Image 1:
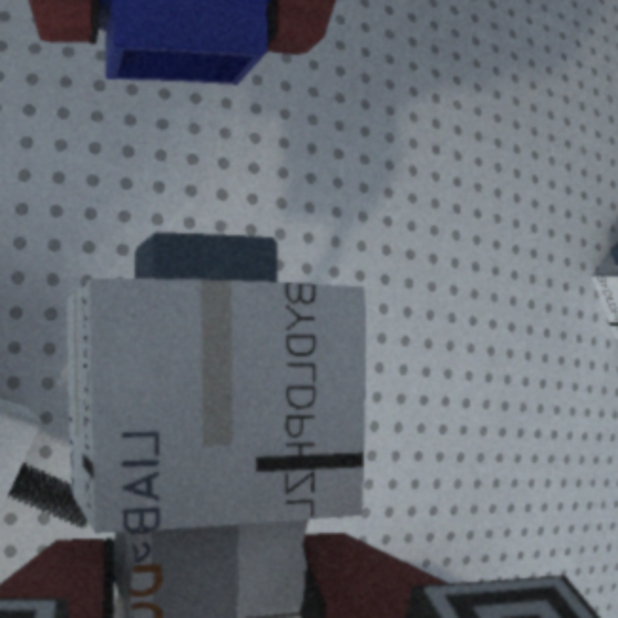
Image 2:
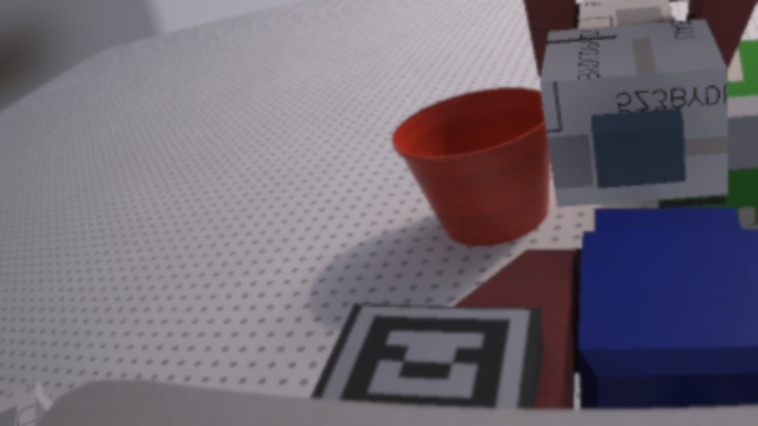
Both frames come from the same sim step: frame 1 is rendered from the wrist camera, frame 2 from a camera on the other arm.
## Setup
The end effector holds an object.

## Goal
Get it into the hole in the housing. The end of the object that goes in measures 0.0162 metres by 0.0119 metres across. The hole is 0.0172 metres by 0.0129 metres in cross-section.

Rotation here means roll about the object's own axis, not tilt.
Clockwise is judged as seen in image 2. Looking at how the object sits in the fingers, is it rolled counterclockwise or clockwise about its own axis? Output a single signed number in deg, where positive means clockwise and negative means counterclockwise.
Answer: -10
